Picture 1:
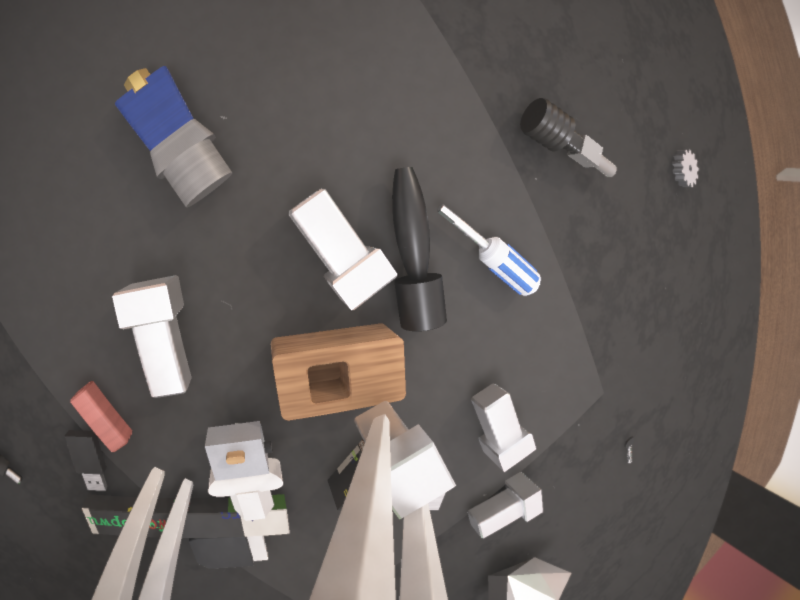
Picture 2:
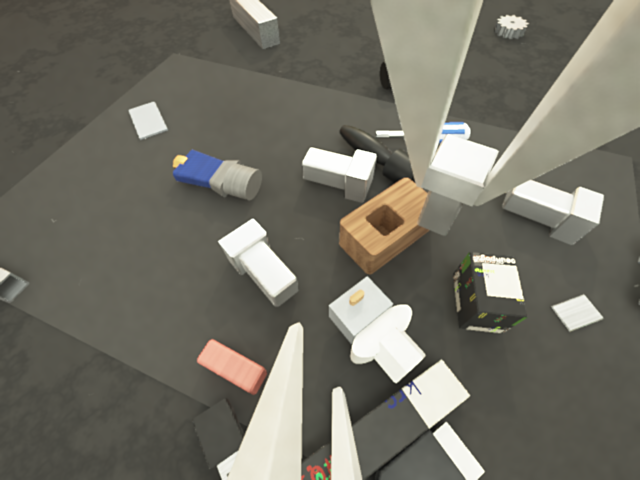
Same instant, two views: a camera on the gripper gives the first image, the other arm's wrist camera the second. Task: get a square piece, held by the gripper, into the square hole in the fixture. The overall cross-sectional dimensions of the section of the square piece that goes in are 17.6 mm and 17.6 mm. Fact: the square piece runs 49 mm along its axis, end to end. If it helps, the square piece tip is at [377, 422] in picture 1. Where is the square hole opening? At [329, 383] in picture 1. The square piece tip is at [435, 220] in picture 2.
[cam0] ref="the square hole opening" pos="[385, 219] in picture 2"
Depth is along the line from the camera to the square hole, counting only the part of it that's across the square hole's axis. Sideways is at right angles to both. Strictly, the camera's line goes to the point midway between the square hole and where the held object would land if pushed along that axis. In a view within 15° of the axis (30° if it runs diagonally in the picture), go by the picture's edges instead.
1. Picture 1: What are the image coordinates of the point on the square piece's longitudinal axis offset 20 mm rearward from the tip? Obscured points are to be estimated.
[391, 444]

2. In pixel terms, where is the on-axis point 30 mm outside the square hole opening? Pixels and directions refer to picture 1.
[344, 415]

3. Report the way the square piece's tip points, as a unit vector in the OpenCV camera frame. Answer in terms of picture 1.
[-0.33, -0.19, 0.92]

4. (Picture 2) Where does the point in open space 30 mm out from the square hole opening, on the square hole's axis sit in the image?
[393, 185]

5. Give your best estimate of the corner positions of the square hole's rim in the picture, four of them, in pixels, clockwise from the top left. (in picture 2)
[364, 217], [385, 202], [406, 221], [384, 236]

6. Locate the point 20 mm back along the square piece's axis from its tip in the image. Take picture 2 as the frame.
[445, 198]

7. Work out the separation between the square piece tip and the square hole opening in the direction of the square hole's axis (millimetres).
5

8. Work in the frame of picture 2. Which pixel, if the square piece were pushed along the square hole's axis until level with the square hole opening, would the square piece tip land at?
[432, 225]

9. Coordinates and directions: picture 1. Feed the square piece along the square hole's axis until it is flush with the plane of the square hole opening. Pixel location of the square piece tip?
[374, 417]

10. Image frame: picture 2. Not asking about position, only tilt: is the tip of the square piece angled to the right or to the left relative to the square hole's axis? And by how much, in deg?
1° right

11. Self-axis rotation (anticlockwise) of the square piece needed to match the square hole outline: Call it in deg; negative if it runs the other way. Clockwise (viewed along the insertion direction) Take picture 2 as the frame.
-22

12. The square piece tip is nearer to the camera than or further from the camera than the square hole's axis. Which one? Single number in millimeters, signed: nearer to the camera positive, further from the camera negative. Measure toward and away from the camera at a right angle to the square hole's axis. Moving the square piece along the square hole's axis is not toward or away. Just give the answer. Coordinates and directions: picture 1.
-26

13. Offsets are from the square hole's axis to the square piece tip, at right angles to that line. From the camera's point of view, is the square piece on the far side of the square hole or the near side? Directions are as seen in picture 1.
The far side
